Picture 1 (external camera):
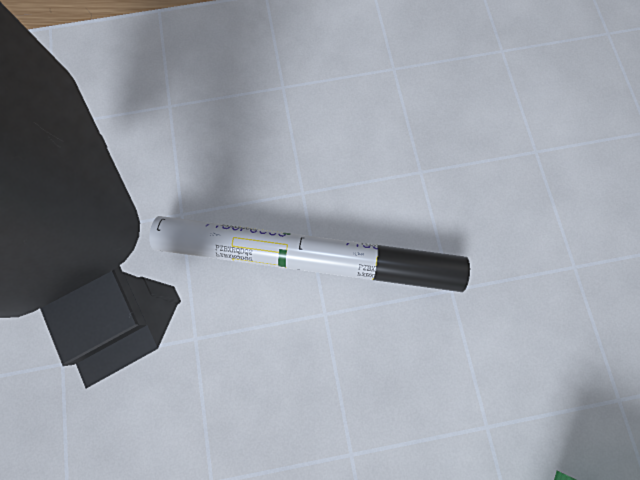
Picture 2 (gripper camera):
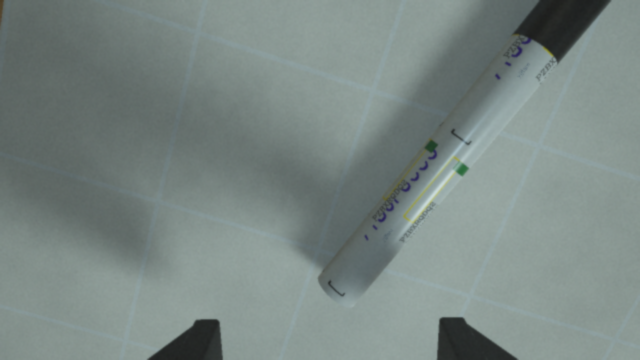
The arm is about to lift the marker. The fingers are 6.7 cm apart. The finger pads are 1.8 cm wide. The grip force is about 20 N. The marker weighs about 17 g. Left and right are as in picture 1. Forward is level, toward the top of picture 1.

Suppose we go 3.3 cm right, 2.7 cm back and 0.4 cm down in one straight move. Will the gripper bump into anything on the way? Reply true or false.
false
